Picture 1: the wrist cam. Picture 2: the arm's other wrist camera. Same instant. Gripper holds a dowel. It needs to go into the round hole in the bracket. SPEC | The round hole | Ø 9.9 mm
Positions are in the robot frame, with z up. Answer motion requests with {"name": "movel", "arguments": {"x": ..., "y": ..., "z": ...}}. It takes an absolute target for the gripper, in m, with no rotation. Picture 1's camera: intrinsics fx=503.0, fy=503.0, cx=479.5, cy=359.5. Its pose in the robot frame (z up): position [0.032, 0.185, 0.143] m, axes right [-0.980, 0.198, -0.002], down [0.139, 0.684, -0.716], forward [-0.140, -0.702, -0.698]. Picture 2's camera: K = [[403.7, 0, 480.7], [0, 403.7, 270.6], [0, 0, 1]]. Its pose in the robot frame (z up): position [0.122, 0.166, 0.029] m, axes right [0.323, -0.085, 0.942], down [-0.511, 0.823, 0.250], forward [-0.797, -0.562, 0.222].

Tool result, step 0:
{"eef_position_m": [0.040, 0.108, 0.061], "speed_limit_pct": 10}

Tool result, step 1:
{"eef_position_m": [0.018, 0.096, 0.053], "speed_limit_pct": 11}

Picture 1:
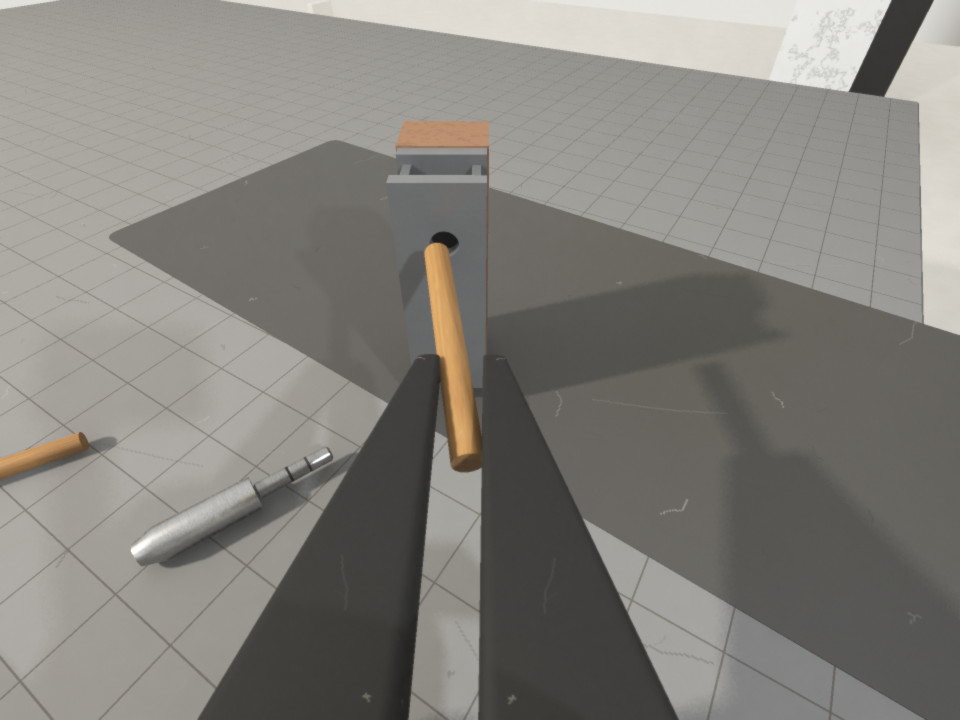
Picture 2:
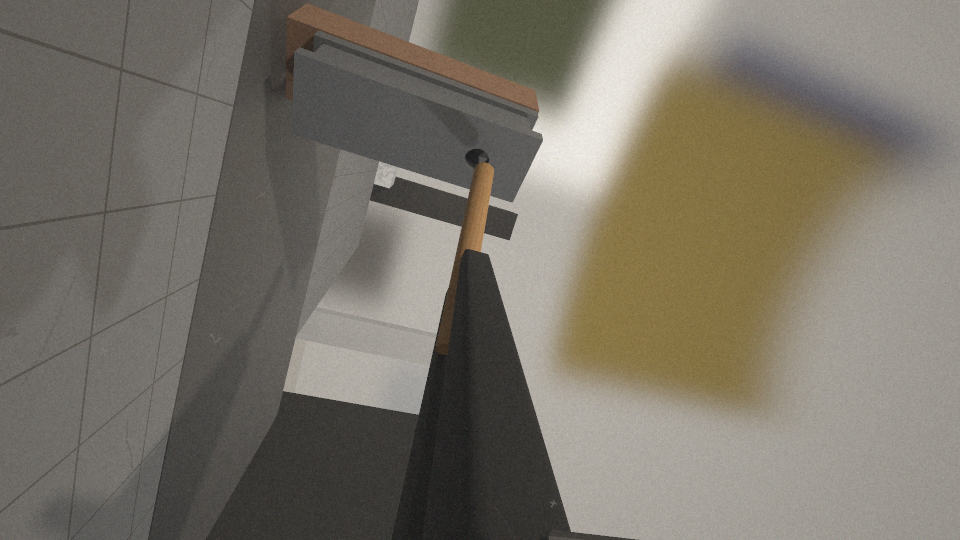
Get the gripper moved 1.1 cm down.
{"name": "movel", "arguments": {"x": 0.018, "y": 0.096, "z": 0.042}}

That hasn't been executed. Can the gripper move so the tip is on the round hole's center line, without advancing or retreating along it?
{"name": "movel", "arguments": {"x": 0.016, "y": 0.096, "z": 0.050}}

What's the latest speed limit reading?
11%

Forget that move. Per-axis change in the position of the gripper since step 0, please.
[-0.022, -0.012, -0.008]
